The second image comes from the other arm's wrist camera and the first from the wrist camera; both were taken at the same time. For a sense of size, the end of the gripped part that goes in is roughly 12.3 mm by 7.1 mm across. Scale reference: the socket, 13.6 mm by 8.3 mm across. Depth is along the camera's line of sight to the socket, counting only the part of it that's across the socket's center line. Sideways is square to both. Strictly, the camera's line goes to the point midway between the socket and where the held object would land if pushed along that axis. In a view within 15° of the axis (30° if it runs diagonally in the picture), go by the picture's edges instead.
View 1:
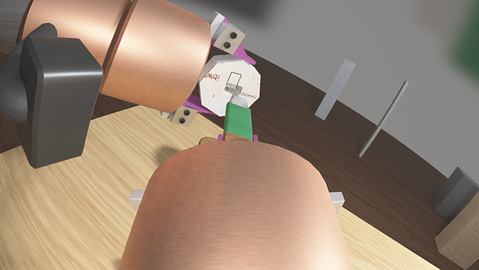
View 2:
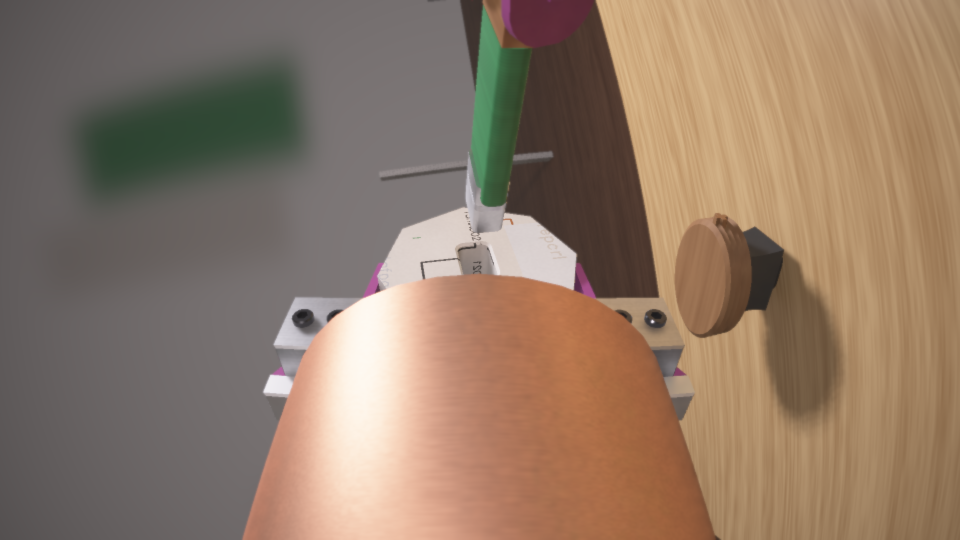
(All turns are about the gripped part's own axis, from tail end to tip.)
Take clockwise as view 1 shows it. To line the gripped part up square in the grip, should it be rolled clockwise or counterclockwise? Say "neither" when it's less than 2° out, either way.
Counterclockwise

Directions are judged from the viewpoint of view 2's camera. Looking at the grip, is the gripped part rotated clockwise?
Yes

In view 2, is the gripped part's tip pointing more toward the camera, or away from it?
Away
